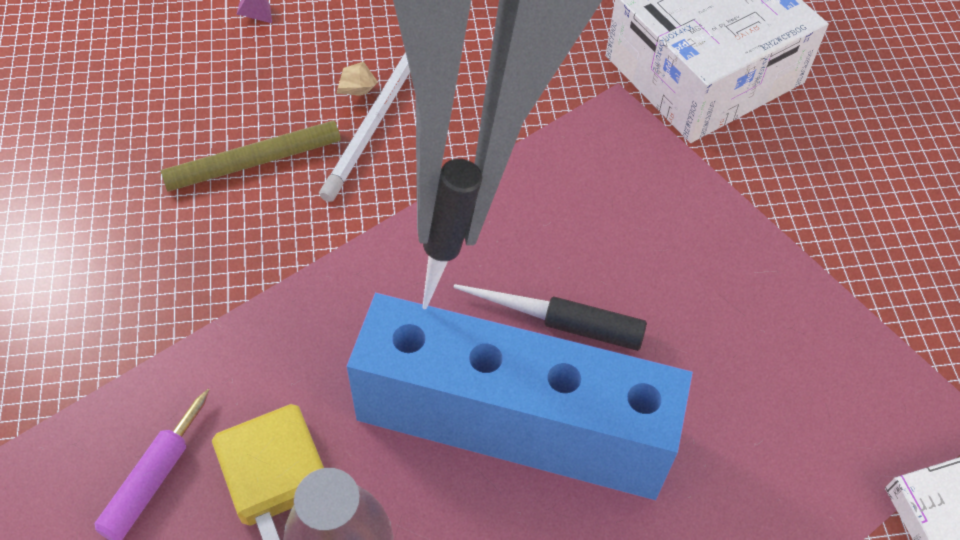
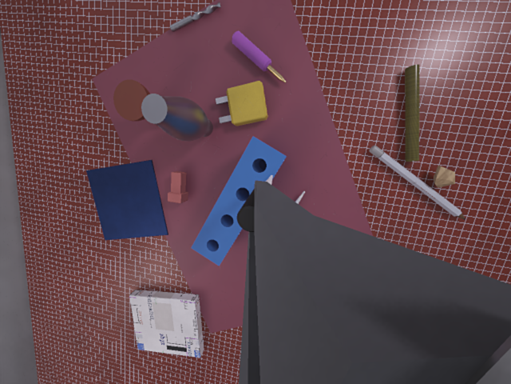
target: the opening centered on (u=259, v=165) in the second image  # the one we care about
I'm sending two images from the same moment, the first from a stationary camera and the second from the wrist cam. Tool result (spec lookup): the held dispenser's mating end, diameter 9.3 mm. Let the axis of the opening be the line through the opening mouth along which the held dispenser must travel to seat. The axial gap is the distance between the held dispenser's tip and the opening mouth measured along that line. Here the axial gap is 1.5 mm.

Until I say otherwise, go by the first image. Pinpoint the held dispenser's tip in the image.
[424, 307]
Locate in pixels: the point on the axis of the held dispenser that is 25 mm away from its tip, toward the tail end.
[433, 277]
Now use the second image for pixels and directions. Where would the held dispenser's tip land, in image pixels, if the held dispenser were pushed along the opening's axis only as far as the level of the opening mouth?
[271, 175]
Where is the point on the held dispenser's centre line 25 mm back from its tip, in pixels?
[268, 183]
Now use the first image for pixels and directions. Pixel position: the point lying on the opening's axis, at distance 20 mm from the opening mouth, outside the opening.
[407, 314]
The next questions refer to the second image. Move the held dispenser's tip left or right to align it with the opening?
left
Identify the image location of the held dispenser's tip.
[271, 175]
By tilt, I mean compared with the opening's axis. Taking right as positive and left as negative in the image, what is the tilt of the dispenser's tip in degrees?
3°
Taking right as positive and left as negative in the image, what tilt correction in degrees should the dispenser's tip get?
-3°
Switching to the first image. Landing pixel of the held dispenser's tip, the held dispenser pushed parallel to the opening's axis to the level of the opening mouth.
[424, 309]
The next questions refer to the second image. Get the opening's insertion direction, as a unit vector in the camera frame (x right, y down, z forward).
[0.16, -0.17, 0.97]
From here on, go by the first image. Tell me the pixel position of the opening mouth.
[408, 338]
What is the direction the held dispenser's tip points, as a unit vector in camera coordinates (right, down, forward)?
[-0.18, 0.53, 0.83]
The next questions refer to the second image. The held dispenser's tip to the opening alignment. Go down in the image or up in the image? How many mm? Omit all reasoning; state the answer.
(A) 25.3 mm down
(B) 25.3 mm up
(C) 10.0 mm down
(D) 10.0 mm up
D
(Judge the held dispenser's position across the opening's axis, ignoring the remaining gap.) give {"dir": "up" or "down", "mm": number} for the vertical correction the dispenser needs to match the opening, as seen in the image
{"dir": "up", "mm": 10.0}
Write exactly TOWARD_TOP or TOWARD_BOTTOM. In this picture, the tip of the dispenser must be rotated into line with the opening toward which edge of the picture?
TOWARD_BOTTOM
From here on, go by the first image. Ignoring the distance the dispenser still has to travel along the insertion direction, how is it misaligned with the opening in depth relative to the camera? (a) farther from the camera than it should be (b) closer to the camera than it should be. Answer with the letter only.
a
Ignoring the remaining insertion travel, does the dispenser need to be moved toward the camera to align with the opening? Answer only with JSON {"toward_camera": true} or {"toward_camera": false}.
{"toward_camera": true}
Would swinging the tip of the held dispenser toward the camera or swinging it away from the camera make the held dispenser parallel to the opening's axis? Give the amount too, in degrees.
1 degree toward
